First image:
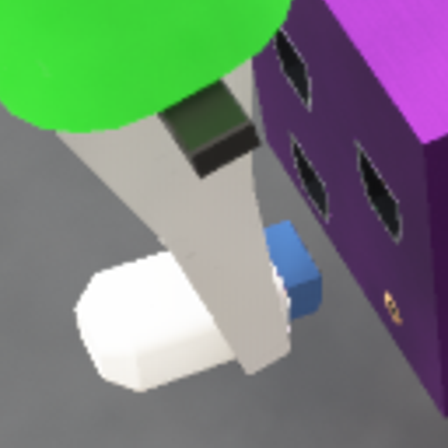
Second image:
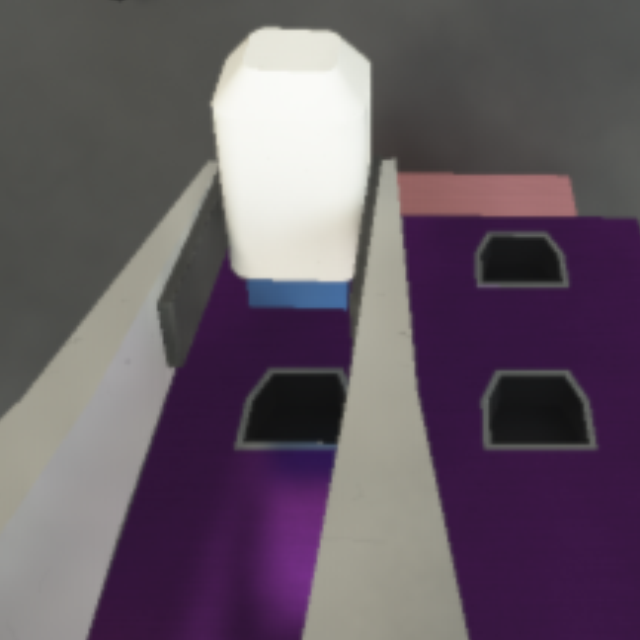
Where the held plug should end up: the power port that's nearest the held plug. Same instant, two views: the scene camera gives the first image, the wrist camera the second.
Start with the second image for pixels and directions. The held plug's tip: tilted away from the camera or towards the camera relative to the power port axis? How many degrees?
Away, 6.7°
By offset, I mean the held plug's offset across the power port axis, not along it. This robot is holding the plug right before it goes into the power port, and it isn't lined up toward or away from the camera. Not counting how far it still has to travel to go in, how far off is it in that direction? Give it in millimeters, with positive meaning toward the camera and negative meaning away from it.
-12.6 mm
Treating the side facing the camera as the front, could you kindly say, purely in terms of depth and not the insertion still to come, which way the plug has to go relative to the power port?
Toward the front
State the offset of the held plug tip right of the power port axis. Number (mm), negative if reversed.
2.5
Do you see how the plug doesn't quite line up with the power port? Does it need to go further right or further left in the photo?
It needs to go further left.
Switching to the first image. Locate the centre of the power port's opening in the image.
[379, 197]
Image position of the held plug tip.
[306, 270]
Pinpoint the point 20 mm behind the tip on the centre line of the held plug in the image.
[217, 299]
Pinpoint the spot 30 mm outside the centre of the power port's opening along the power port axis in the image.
[249, 255]
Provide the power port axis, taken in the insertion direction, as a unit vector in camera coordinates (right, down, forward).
[0.87, -0.44, 0.22]
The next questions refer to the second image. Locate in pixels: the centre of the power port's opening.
[299, 407]
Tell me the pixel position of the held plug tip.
[304, 275]
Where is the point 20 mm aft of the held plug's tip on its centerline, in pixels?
[299, 192]
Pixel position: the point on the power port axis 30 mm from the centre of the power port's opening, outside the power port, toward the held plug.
[288, 275]
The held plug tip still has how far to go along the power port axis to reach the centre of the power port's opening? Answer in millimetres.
18.6 mm
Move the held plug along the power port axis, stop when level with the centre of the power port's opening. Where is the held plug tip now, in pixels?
[309, 352]
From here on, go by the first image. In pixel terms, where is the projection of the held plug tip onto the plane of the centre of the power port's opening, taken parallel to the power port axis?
[384, 235]
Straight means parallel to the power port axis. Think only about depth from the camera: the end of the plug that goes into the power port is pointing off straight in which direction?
Away from the camera
